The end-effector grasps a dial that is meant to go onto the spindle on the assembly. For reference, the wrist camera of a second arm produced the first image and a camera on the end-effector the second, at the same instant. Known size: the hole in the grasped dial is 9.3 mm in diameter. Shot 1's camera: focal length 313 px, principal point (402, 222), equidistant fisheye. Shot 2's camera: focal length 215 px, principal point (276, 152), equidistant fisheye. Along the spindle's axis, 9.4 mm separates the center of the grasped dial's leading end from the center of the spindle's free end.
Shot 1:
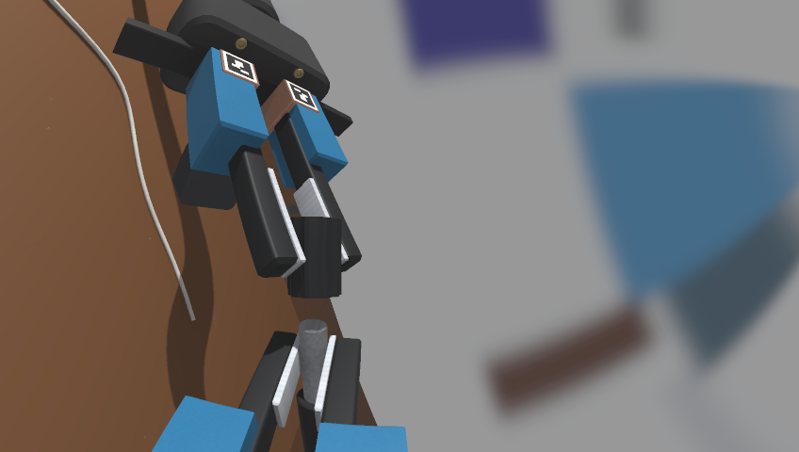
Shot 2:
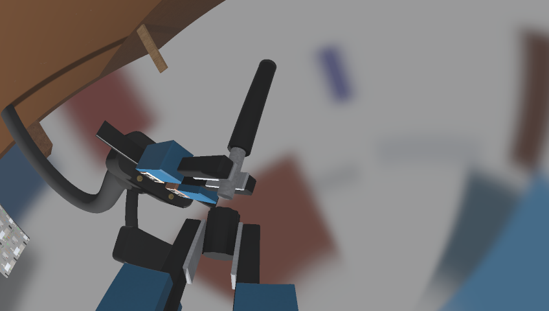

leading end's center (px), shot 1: (314, 294)
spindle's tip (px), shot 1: (312, 325)
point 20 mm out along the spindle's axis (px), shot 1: (312, 264)
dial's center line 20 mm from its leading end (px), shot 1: (314, 229)
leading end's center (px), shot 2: (224, 213)
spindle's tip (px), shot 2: (224, 196)
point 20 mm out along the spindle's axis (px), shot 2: (214, 232)
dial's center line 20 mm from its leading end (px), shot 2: (219, 250)
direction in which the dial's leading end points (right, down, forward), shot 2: [-0.01, -0.75, 0.66]
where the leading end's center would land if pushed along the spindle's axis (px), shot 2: (228, 197)
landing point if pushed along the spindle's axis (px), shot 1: (315, 321)
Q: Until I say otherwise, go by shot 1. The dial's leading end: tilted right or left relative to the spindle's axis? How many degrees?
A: right, 1°
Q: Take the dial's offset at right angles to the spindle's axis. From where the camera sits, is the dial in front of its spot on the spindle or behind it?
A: behind
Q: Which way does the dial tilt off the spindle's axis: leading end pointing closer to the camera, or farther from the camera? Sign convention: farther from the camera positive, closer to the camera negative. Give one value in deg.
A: -15
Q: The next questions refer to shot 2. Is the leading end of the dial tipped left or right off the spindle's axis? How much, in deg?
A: left, 7°
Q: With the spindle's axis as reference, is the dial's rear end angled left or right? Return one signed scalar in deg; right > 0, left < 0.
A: +7
